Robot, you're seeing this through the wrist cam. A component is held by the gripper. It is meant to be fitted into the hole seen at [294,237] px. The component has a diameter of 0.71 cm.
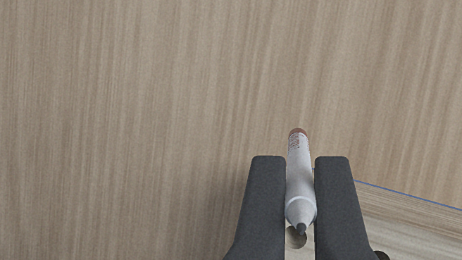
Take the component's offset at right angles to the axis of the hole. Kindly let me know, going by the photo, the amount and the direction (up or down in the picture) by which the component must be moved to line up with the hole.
Down, 41 mm
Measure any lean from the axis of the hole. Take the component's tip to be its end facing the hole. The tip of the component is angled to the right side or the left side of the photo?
It is angled to the left side.
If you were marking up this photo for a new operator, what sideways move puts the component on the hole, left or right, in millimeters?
Left, 3 mm
